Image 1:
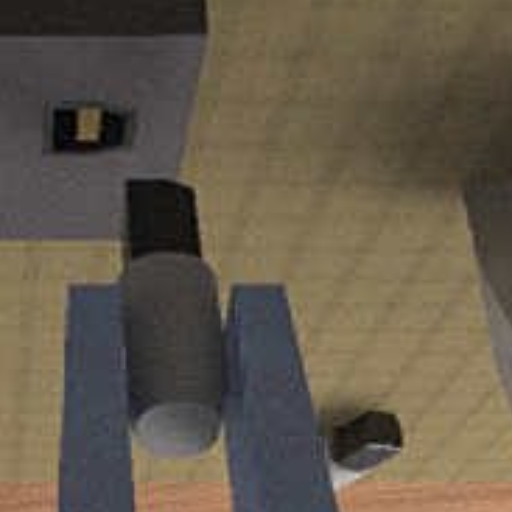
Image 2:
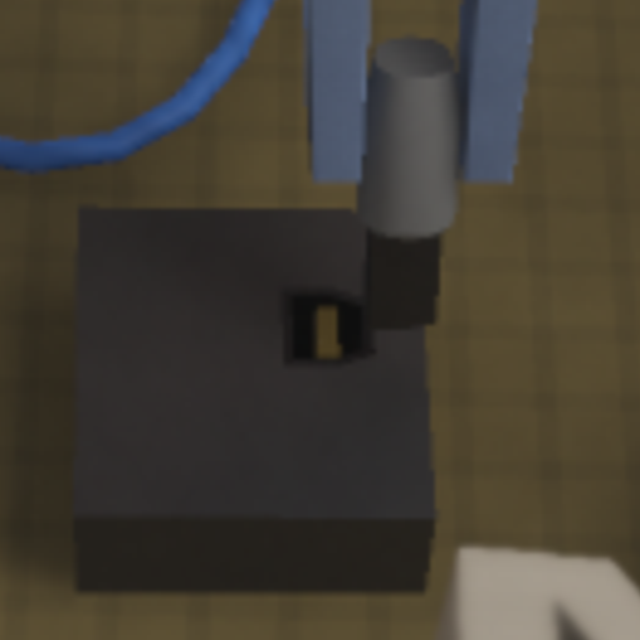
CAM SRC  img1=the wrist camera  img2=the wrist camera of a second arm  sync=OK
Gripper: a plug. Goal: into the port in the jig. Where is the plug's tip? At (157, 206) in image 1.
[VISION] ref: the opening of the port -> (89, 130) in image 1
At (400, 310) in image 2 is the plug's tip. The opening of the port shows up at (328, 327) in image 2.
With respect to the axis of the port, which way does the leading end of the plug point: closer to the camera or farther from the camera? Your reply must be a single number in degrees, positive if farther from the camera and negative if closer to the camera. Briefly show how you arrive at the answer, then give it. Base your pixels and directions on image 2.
If it were straight, the plug would be seen about 38° from end-on
It's seen about 57° from end-on
Its tail end leans 57 - 38 = 19° farther from the camera, so its leading end points closer to the camera
So: -19
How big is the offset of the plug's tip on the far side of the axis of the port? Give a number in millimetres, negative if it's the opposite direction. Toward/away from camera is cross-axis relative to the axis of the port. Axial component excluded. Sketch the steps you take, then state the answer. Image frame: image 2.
Image 2: leading end at (400, 310), port at (328, 327)
Image 1: leading end at (157, 206), port at (89, 130)
Let g be the gap along the axis, d the offset away from image 2's camera, and s the offset to the right in image 2
s ≈ 7.5 mm
In image 2 it looks 2.5 mm out along the axis: 0.62 g + 0.79 d - 0.01 s = 2.5
In image 1 it looks 8.2 mm out along the axis: 0.85 g - 0.52 d + 0.1 s = 8.2
Solving: g = 7.3 mm, d = -2.4 mm
So: -2.4
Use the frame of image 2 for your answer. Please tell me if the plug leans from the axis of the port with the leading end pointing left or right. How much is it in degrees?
right, 3 deg
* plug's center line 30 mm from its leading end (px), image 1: (177, 428)
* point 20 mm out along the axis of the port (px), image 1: (94, 302)
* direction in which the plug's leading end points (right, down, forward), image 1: [0.00, -0.77, 0.64]
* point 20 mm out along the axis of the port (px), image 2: (338, 208)
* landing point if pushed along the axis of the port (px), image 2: (395, 351)
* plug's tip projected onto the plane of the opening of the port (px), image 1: (154, 146)
